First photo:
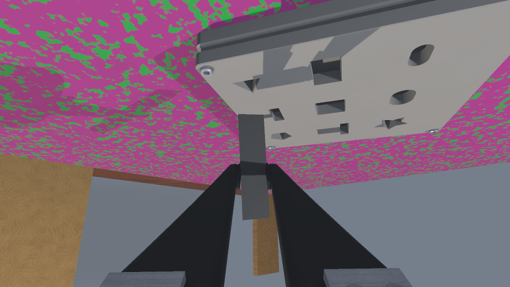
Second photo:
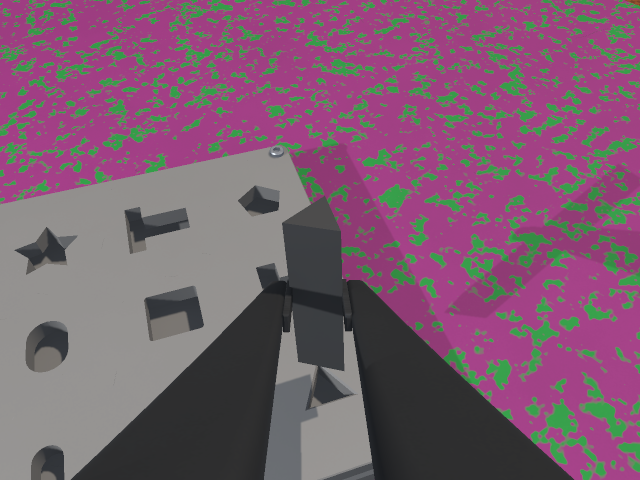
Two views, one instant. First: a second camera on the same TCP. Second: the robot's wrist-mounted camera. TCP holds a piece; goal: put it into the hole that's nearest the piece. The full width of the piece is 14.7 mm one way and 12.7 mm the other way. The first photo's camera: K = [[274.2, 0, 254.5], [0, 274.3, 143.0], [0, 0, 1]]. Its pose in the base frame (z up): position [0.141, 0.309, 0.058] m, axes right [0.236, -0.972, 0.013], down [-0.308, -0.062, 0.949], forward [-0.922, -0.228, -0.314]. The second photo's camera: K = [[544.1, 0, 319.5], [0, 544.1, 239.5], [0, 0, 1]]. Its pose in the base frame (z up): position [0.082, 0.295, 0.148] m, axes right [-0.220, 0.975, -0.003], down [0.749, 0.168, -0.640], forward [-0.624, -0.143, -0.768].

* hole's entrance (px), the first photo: [247, 85]
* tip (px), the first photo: [249, 116]
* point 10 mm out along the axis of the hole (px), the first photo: [247, 101]
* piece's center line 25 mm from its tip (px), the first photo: [251, 160]
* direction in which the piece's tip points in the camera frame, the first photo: [-0.05, -0.98, 0.17]
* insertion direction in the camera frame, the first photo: [-0.01, -0.95, 0.31]
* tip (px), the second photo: [324, 355]
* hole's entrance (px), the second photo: [326, 387]
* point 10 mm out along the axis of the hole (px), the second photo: [327, 374]
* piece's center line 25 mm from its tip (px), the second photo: [321, 301]
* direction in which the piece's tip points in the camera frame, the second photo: [0.04, 0.75, 0.66]
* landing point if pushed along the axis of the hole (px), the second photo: [324, 381]
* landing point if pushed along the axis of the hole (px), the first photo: [248, 87]

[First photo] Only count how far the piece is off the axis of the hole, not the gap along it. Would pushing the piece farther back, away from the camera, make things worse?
Yes

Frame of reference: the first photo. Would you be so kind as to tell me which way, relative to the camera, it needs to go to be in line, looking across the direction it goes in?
Toward the camera

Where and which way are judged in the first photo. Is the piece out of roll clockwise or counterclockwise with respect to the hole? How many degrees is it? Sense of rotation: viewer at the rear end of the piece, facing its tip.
33 degrees clockwise

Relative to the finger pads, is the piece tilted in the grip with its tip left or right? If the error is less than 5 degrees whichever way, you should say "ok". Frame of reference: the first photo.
ok

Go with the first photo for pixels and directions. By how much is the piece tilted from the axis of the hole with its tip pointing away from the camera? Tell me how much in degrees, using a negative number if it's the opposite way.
-9

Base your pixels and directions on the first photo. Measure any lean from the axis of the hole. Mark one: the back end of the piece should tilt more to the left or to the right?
left

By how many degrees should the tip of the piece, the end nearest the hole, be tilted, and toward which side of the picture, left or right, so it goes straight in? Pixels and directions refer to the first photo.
2° to the right

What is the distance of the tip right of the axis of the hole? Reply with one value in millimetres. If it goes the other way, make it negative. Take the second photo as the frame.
-0.9

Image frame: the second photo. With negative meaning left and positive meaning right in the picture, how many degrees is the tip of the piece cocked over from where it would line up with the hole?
3°

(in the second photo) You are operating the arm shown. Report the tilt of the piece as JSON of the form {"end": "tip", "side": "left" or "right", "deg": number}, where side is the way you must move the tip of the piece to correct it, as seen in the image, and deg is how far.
{"end": "tip", "side": "left", "deg": 3}
